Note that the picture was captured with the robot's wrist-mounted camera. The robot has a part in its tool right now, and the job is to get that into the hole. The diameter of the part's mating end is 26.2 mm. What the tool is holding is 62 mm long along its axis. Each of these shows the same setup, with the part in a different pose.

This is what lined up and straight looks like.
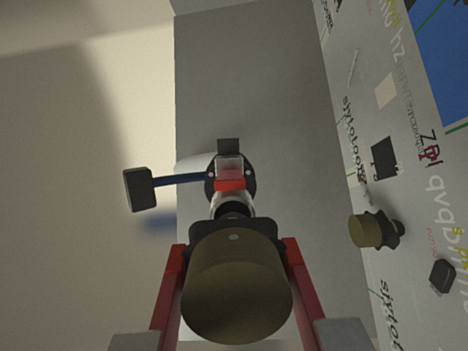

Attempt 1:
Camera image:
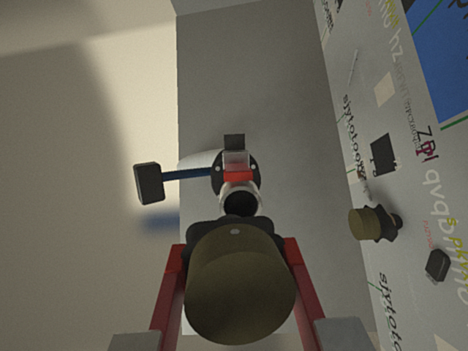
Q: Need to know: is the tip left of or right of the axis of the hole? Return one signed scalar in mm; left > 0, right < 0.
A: +10.3

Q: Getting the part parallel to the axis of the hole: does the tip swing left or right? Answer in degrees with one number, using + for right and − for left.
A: +5

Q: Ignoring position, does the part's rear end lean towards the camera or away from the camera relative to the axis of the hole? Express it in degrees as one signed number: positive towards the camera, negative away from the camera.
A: +5

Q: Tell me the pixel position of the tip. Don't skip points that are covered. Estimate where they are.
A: (228, 227)

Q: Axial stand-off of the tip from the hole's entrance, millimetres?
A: 22.2 mm

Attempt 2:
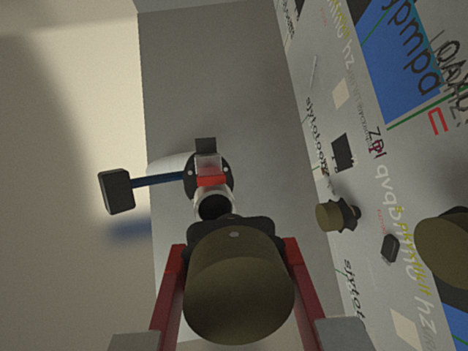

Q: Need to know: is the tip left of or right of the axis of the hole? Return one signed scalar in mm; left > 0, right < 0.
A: -7.9

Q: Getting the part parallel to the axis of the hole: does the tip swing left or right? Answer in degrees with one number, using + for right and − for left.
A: -5

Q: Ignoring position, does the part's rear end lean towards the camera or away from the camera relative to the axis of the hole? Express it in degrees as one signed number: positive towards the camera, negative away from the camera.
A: +3

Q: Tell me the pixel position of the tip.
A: (230, 226)

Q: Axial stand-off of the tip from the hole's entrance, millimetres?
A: 25.9 mm
